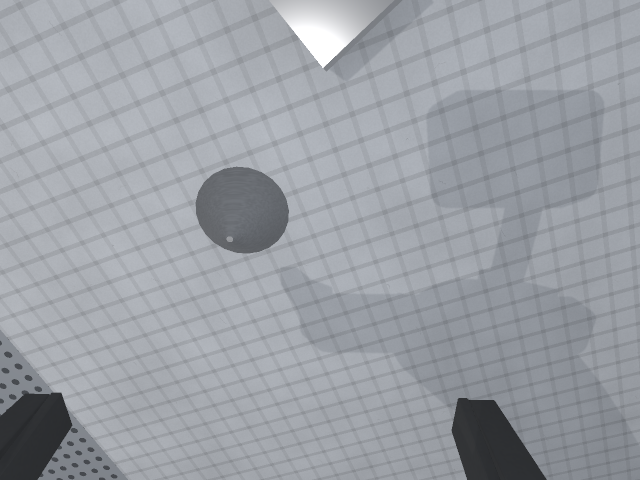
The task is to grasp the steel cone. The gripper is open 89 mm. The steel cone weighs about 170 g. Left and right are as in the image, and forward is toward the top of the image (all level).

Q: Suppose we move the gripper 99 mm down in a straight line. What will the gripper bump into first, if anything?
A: Nothing
